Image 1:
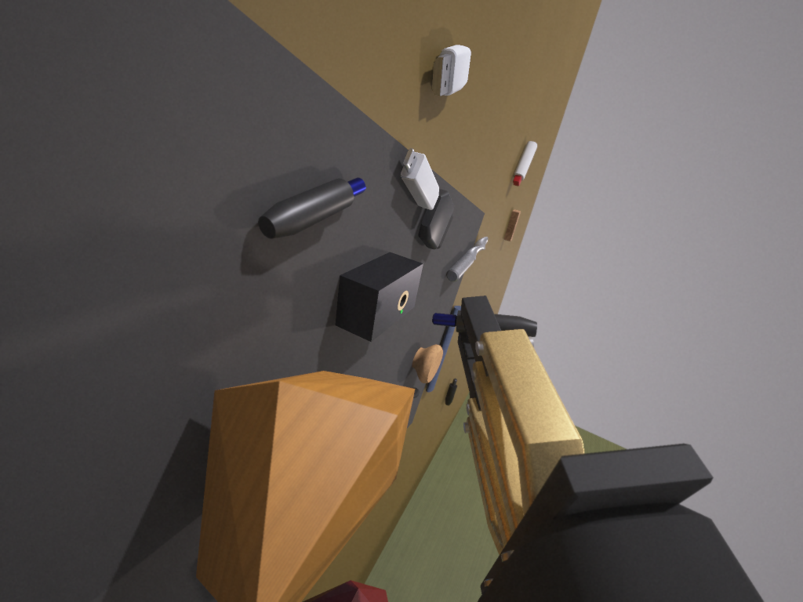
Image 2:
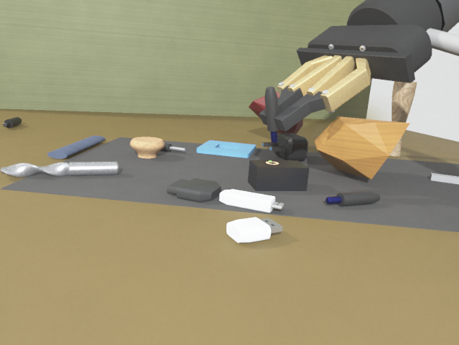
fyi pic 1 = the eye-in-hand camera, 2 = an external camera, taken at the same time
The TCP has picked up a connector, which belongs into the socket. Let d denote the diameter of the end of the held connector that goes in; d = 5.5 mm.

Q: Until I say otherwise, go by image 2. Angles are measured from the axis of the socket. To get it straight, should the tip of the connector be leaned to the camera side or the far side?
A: Lean it 14.7° to the camera side.
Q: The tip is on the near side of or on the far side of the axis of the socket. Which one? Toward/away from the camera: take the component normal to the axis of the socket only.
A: far side
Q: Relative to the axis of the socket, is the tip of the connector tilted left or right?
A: right
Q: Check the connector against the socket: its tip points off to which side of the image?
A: Right
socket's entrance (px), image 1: (403, 300)
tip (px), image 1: (432, 318)
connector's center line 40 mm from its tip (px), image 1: (525, 328)
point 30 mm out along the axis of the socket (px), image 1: (462, 324)
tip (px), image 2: (274, 142)
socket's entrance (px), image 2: (272, 162)
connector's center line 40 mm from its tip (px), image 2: (270, 93)
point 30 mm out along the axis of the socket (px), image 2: (275, 125)
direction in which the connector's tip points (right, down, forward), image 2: [0.13, 0.88, 0.45]
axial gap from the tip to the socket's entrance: 17 mm
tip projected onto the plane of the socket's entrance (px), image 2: (272, 162)
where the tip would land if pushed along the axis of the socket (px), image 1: (401, 305)
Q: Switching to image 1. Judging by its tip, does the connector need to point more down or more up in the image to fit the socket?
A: up
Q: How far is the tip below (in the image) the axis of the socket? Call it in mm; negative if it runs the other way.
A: +3
